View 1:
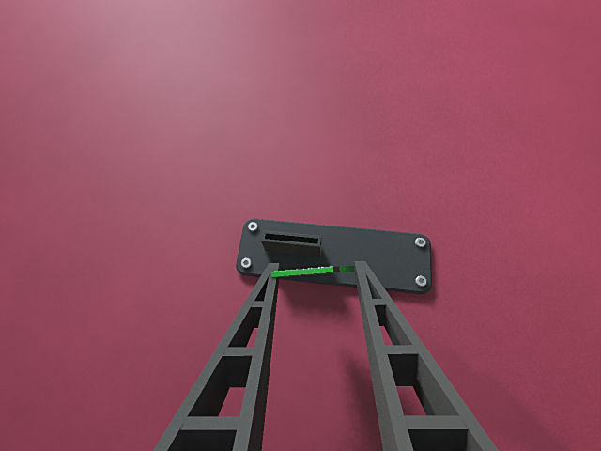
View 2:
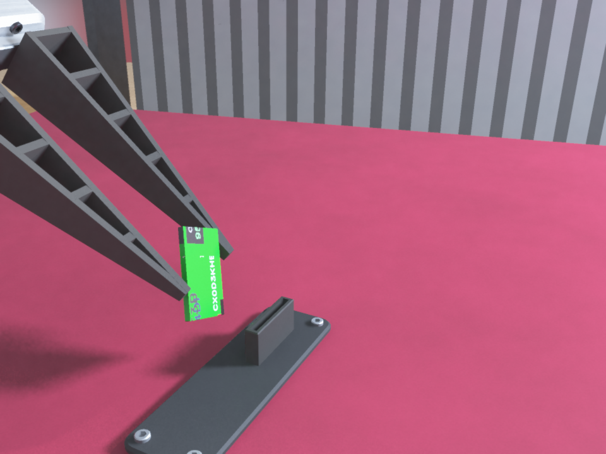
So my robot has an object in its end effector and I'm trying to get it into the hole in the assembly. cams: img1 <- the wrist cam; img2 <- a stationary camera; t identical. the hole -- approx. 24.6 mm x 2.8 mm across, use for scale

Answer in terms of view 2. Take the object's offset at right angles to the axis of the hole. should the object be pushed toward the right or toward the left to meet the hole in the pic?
toward the right
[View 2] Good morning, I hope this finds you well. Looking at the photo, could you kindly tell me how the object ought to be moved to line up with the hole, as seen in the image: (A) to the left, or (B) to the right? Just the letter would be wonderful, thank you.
B
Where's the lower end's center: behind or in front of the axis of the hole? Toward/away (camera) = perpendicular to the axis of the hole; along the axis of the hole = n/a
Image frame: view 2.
in front
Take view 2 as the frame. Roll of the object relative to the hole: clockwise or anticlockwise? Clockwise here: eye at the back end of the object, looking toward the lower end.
anticlockwise
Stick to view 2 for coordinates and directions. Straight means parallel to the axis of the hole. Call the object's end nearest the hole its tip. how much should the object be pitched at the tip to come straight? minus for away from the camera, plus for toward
-28.4°
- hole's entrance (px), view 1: [291, 238]
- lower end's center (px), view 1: [333, 270]
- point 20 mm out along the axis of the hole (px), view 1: [288, 221]
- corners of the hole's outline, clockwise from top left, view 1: [265, 233], [318, 238], [317, 244], [264, 238]
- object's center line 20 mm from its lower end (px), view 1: [314, 271]
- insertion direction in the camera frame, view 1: [0.04, 0.39, 0.92]
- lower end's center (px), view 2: [205, 317]
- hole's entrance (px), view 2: [270, 313]
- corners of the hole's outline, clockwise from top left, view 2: [249, 328], [282, 298], [289, 299], [256, 330]
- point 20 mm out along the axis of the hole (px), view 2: [269, 266]
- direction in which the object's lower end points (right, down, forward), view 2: [0.09, 0.99, -0.06]
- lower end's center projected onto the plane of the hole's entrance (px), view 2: [206, 330]
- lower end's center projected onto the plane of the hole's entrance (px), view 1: [333, 273]
